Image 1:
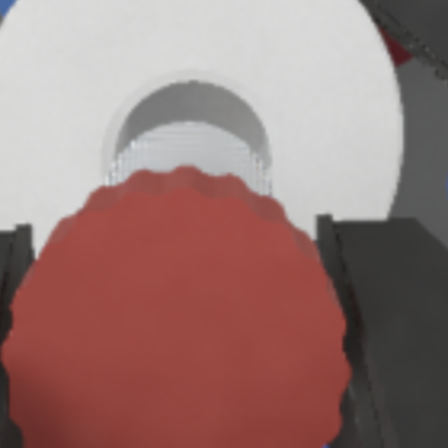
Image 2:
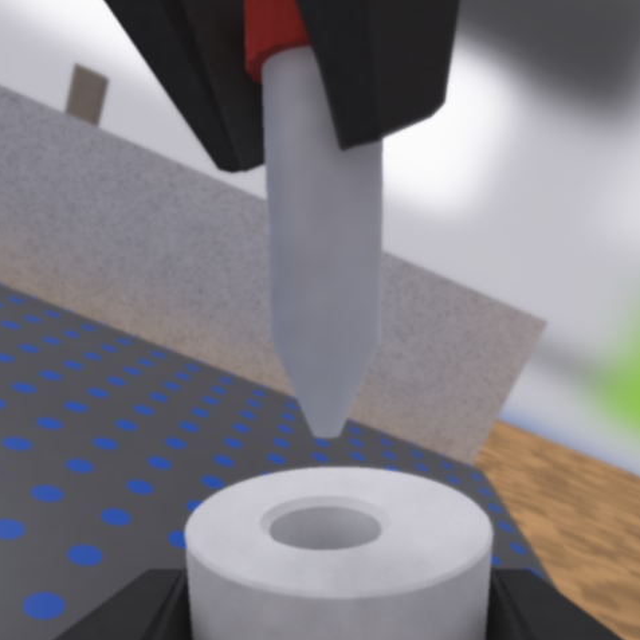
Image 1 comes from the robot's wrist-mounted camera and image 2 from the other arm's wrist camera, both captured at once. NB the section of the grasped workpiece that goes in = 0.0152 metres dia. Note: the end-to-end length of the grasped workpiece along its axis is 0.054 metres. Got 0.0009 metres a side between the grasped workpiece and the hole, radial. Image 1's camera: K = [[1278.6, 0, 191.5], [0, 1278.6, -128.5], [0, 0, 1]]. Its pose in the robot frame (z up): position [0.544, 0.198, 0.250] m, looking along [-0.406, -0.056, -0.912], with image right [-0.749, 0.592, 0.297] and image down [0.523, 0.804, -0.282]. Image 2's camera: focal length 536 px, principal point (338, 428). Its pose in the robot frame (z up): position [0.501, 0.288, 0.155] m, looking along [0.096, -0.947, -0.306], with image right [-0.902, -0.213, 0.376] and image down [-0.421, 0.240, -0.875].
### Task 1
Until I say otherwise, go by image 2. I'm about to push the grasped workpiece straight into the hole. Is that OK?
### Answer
Yes. It's lined up and straight, so slide it straight in.
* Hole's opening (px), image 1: (192, 162)
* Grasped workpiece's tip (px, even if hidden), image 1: (190, 182)
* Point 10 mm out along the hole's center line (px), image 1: (191, 179)
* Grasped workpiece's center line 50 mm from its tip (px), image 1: (177, 343)
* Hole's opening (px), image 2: (325, 519)
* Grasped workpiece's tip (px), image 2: (326, 434)
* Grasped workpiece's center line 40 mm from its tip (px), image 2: (324, 128)
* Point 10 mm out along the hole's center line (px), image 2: (325, 456)
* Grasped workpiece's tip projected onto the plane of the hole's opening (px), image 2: (326, 519)
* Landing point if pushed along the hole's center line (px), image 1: (192, 159)
